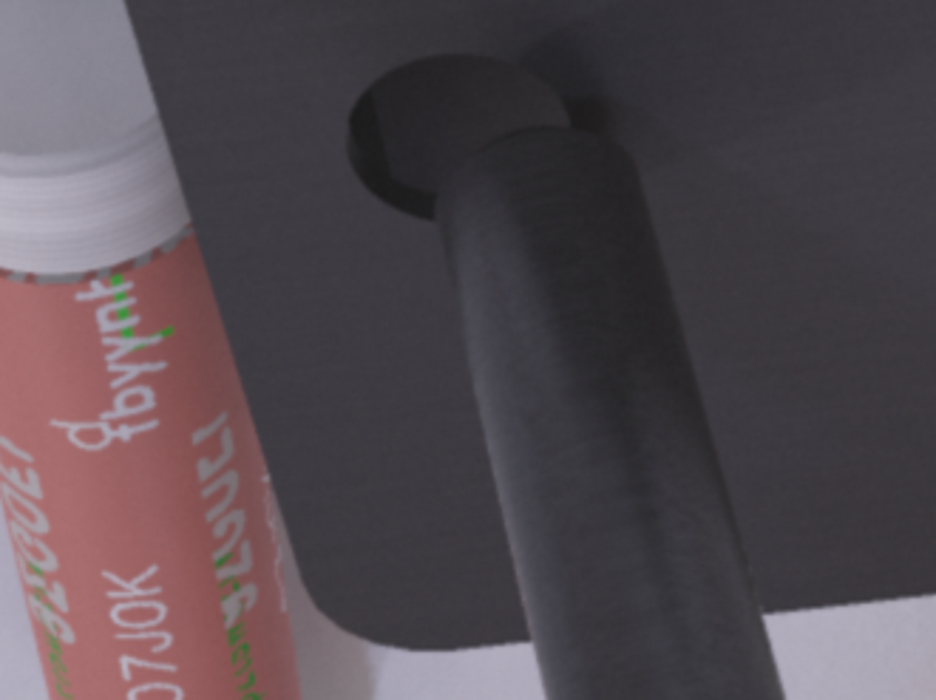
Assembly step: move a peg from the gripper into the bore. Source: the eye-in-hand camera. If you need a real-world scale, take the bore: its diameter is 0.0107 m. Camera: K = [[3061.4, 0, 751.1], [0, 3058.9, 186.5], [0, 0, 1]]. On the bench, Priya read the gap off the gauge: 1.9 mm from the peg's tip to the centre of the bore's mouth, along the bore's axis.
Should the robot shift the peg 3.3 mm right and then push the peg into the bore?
No. That move goes the wrong way. Swing the peg's tail end 11° left and 11° to the near side, pivoting on its tip. Move the peg 3.3 mm left. Then slide it straight in.
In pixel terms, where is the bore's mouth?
[459, 140]
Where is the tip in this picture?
[530, 169]
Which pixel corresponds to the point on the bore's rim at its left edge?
[345, 141]
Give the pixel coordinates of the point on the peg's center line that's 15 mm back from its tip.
[598, 434]
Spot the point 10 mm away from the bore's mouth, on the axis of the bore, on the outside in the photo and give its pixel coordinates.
[457, 288]
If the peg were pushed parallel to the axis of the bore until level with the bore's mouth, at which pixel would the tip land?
[530, 142]
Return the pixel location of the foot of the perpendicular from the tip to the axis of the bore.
[458, 167]
